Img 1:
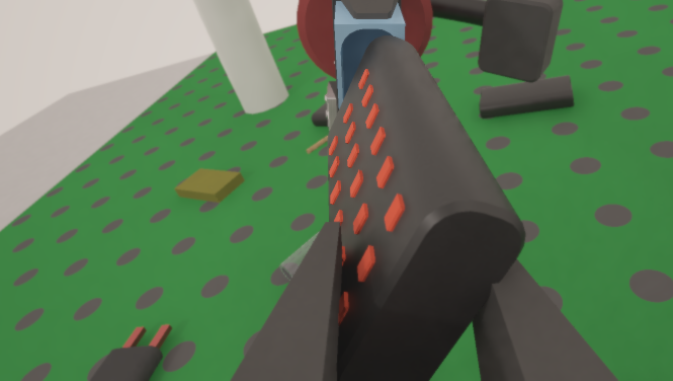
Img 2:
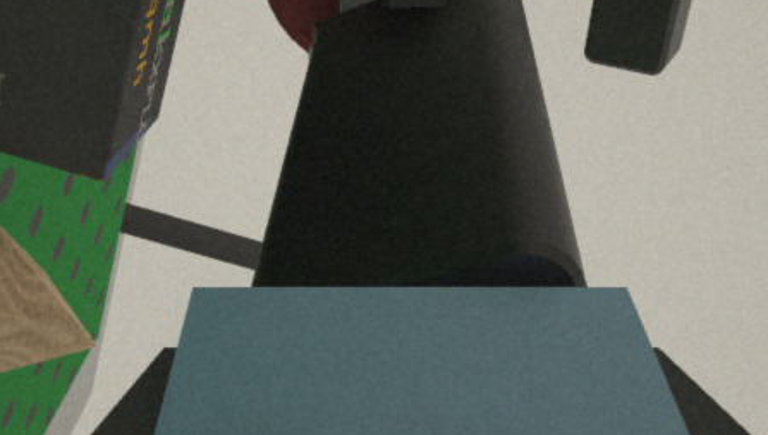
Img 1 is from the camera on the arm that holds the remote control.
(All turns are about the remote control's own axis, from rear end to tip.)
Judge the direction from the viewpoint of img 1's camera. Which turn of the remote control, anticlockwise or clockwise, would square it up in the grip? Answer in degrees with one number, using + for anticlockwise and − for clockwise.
24
